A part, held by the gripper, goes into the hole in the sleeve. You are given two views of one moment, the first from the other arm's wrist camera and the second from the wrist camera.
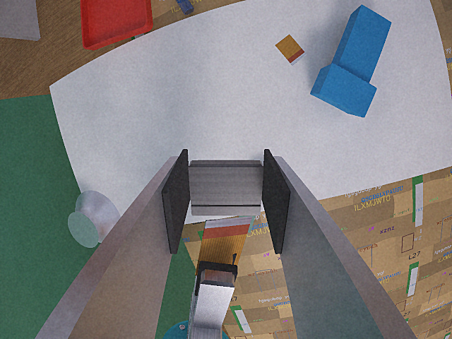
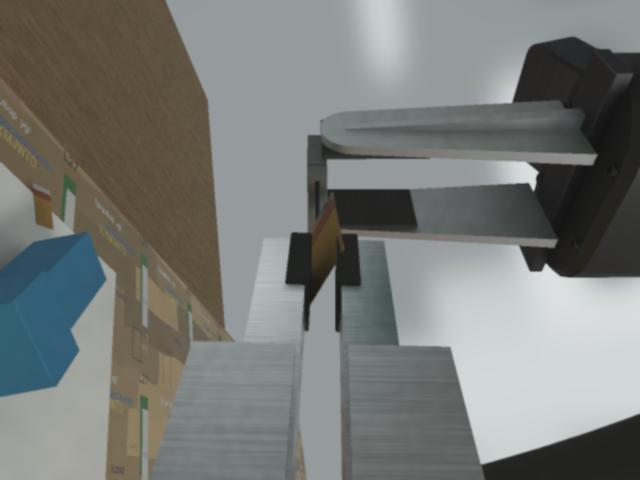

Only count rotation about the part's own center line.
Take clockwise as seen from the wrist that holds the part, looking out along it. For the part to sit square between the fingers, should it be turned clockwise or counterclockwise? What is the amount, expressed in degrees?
counterclockwise, 25.5 degrees

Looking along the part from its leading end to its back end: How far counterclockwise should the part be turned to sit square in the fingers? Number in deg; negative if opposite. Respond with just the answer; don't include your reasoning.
-25.5
